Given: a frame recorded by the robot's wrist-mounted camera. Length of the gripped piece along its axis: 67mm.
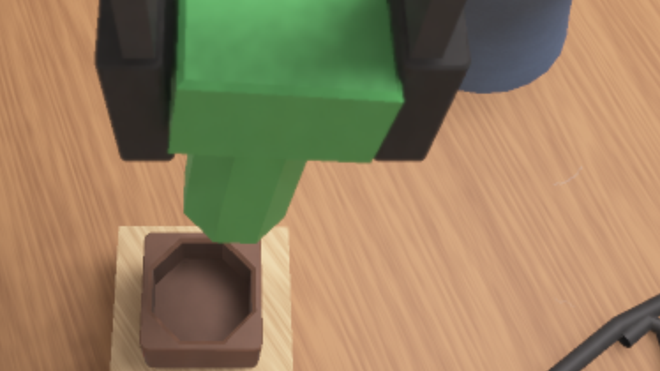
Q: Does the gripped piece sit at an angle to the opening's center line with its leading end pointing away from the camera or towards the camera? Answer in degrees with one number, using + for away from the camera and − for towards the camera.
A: -4
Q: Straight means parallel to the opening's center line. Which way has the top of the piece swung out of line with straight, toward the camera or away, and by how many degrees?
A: Away from the camera, 4°
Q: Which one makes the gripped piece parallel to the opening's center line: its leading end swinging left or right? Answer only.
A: Right
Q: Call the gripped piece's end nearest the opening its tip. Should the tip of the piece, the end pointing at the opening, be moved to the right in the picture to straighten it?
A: Yes
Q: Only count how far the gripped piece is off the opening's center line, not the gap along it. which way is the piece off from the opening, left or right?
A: right
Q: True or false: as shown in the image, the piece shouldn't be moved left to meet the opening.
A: False
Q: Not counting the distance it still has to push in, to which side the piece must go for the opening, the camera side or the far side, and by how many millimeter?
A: To the camera side, 9 mm.
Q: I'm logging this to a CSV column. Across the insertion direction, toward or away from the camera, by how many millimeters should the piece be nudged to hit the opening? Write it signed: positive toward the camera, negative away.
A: 9
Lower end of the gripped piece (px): (234, 195)
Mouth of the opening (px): (201, 289)
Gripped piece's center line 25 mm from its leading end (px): (250, 137)
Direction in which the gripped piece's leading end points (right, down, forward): [-0.12, 0.53, 0.84]
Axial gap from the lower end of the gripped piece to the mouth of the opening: 40 mm
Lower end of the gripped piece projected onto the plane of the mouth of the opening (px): (230, 255)
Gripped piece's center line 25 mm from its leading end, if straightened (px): (237, 145)
